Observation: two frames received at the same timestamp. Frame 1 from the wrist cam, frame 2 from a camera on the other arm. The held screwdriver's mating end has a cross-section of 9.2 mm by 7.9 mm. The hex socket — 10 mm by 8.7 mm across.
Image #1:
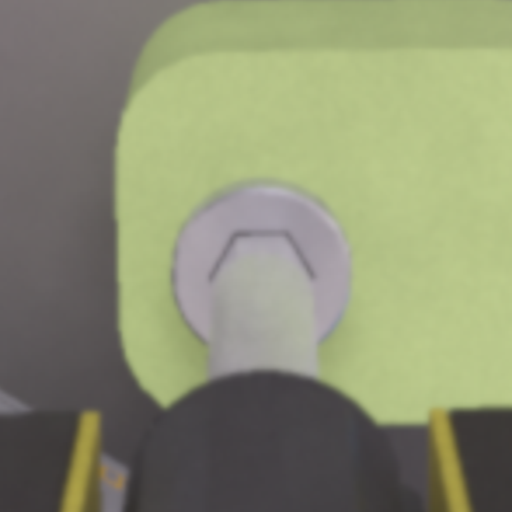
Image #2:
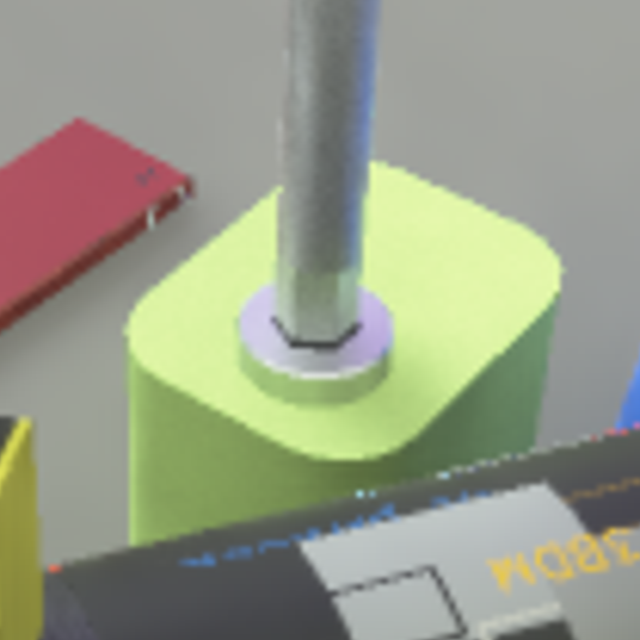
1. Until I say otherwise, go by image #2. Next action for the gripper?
It's lined up and straight, so guide it straight in.
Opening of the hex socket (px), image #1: [261, 277]
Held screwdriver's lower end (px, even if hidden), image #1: [261, 276]
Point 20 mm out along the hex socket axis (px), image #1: [261, 333]
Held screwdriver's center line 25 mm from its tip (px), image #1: [262, 346]
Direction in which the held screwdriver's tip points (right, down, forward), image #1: [0.02, -0.31, 0.95]
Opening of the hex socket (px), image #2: [316, 322]
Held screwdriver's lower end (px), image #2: [315, 320]
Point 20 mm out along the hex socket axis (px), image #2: [326, 171]
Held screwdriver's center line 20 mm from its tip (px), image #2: [324, 168]
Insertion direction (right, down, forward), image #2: [-0.05, 0.71, 0.70]
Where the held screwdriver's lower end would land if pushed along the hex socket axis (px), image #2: [315, 322]
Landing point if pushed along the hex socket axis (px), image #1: [261, 275]
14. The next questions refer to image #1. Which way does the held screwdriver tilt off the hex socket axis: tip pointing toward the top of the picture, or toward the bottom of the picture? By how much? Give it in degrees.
0 degrees
